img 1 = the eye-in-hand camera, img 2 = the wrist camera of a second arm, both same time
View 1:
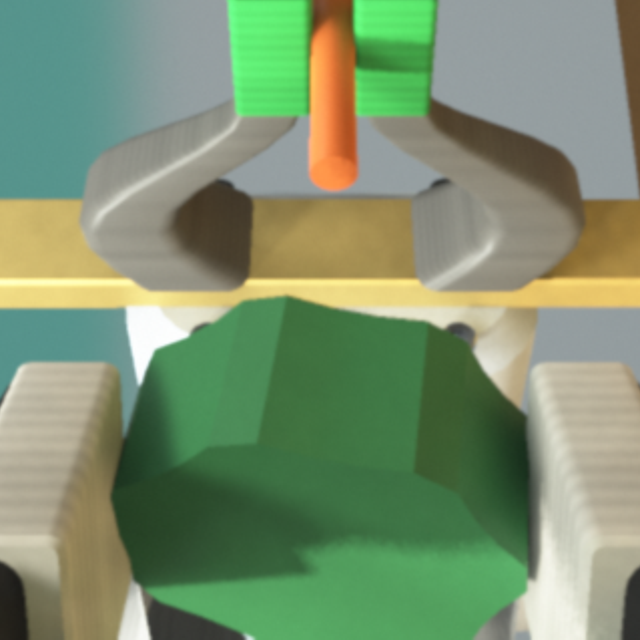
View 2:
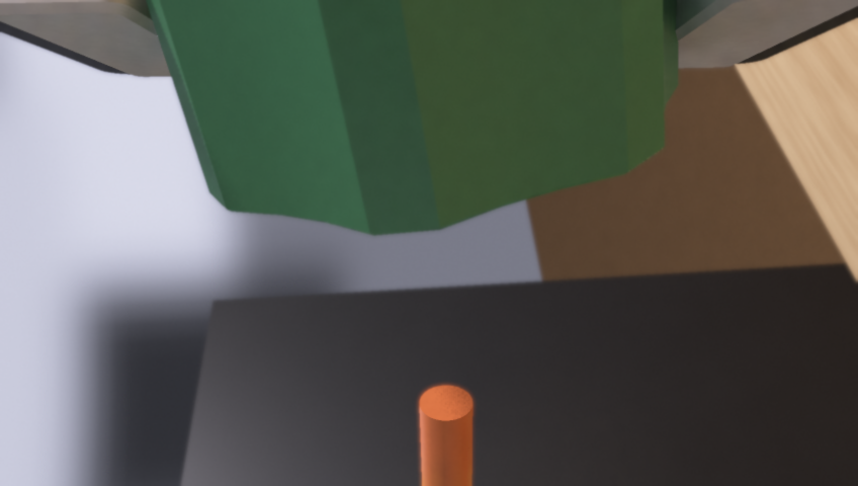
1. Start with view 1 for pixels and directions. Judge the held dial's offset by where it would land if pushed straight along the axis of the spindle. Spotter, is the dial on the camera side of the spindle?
No
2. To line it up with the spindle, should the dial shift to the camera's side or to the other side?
the camera's side
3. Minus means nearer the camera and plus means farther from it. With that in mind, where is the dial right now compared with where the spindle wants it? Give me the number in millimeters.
+1.9 mm
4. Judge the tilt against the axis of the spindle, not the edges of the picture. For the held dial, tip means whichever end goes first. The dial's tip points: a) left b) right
b
